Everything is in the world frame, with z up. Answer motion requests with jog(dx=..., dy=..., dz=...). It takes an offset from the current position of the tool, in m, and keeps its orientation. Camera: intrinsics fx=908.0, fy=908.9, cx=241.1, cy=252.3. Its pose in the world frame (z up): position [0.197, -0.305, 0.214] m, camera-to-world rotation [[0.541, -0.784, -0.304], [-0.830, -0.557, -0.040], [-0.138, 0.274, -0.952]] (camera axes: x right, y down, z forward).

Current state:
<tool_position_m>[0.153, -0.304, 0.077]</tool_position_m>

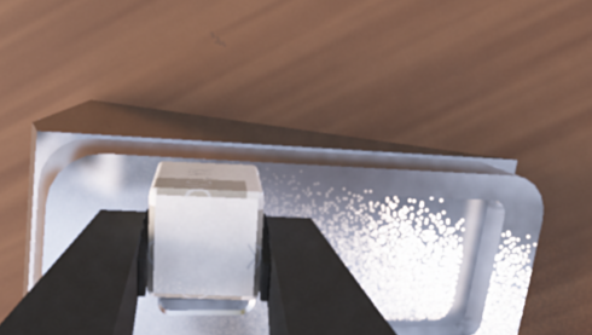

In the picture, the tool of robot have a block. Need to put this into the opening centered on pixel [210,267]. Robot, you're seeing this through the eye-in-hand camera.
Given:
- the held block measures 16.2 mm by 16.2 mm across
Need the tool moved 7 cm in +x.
jog(dx=0.070, dy=0.000, dz=0.000)
